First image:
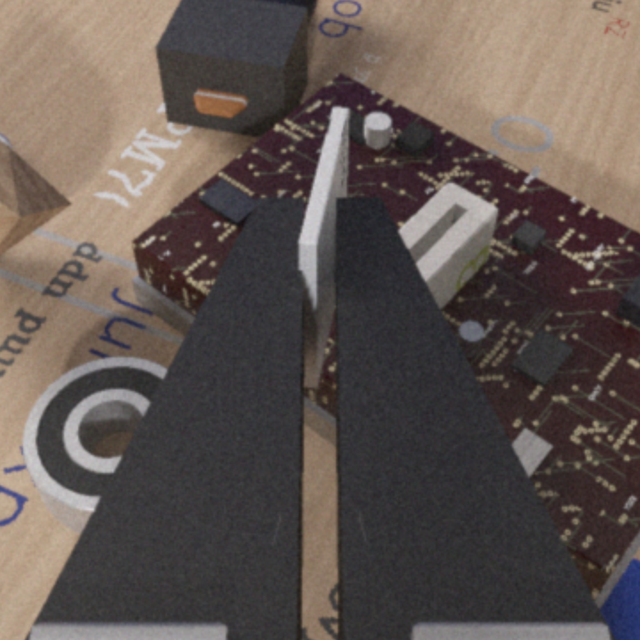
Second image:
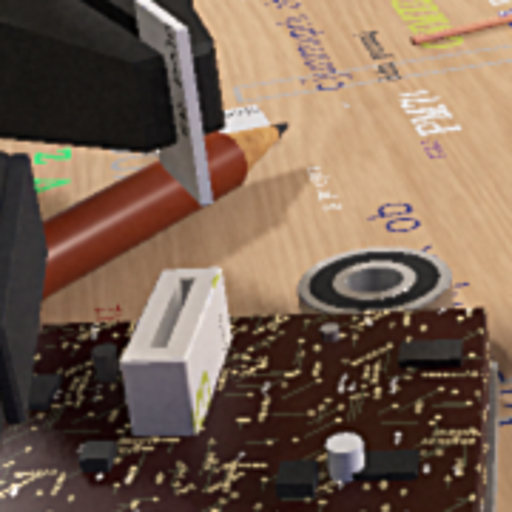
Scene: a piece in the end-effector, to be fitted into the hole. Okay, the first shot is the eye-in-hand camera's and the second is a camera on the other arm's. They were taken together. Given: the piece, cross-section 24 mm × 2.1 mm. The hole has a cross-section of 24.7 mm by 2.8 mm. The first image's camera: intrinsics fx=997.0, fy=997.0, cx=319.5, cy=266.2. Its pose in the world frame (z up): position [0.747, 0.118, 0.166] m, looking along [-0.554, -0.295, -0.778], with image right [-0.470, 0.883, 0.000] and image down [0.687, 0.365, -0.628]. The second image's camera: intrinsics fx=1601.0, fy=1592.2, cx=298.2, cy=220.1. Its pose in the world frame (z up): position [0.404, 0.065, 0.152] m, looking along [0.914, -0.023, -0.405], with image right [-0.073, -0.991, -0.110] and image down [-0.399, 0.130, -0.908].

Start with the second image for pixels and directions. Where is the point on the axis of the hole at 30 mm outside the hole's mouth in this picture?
x=146, y=143

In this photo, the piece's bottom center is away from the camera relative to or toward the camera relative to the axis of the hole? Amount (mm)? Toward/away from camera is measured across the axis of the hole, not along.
Away, 28 mm

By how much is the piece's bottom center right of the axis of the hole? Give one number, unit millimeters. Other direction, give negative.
6

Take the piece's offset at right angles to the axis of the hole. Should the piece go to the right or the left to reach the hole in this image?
The left

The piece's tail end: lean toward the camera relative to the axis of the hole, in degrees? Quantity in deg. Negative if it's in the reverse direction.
0

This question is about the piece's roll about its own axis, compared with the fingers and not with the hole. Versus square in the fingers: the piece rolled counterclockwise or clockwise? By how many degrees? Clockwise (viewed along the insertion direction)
Clockwise, 10°

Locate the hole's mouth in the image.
x=173, y=311

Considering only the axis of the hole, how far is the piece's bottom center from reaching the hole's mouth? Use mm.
11 mm

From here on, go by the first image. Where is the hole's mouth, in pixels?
x=421, y=247

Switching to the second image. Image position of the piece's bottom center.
x=185, y=183

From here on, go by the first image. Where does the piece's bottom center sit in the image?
x=324, y=320

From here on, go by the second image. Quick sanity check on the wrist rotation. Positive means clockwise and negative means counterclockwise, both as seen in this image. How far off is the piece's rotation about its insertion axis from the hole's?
-29°

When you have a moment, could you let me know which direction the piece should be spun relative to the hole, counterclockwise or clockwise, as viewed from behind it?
Clockwise

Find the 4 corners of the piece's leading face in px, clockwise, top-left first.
x=160, y=164, x=170, y=161, x=213, y=204, x=201, y=207

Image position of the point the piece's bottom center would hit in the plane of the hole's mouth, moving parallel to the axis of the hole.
x=193, y=237

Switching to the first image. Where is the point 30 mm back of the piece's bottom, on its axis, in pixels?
x=325, y=182

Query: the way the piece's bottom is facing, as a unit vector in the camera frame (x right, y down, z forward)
[0.00, 0.63, 0.78]

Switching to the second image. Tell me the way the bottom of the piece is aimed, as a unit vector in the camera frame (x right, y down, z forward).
[0.11, 0.91, 0.40]

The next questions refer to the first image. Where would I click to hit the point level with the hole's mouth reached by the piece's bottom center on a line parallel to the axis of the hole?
x=324, y=360

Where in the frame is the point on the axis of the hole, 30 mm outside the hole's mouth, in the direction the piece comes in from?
x=437, y=118

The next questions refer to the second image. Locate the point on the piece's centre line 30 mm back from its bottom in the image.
x=161, y=23
